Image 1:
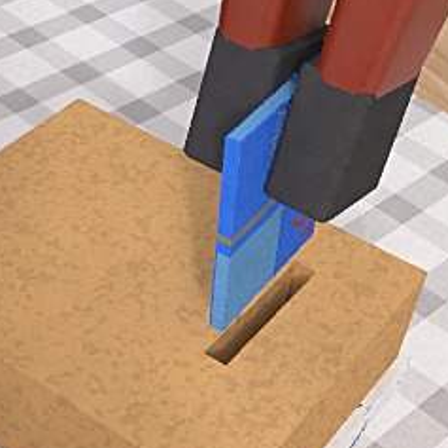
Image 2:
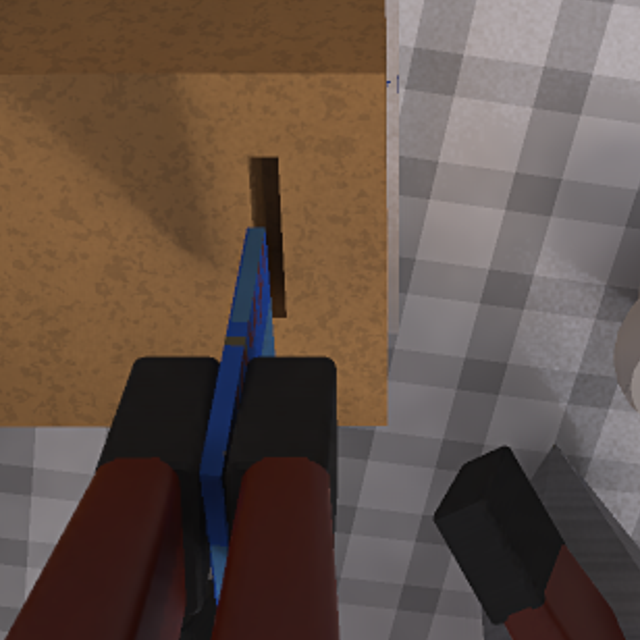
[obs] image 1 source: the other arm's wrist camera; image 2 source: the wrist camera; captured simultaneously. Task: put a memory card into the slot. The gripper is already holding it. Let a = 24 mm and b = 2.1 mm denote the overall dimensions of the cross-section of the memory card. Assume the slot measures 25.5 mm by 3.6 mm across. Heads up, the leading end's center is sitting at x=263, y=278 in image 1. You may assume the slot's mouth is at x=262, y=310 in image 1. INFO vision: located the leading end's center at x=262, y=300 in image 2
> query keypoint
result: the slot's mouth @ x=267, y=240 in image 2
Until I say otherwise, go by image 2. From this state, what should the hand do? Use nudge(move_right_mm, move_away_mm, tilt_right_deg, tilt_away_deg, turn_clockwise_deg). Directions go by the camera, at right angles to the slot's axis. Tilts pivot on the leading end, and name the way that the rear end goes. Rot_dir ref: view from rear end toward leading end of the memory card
nudge(-0.3, -2.3, 1, -5, 0)
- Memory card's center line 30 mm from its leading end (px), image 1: x=285, y=102
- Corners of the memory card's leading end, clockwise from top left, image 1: x=300, y=228, x=313, y=234, x=222, y=333, x=209, y=326
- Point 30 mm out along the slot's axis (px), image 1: x=302, y=141
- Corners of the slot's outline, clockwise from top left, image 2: x=247, y=156, x=278, y=156, x=286, y=318, x=258, y=318
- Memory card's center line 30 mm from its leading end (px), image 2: x=222, y=535
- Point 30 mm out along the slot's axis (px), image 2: x=241, y=435
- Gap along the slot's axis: 7.9 mm
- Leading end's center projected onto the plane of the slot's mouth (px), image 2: x=268, y=255
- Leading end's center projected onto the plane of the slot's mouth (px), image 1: x=253, y=319
